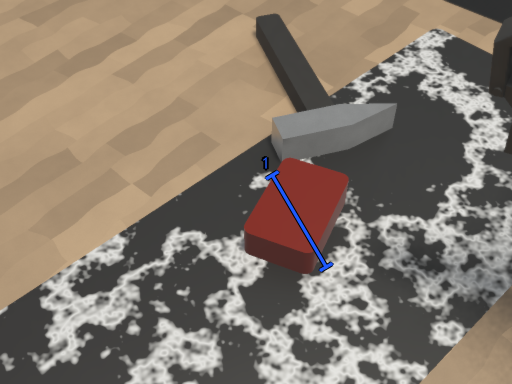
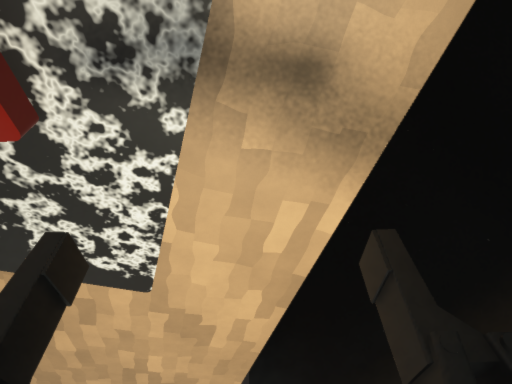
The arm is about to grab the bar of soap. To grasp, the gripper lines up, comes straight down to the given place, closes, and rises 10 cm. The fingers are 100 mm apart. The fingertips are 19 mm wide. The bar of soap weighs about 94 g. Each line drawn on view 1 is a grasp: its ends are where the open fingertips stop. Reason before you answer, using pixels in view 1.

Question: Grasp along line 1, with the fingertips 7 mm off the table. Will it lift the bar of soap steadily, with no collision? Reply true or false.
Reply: Open fingertips: (272, 175) and (326, 267)
Way in: clear.
The fingers overlap it by 18 mm from their tips.
Width at the pads: 92 mm
Once gripped, the pads press on it about 15° from head-on.
Weight: about 94 g
Center of mass: (297, 213), 1 mm horizontally from the middle of where it's gripped
The pads can hold that.
Answer: true
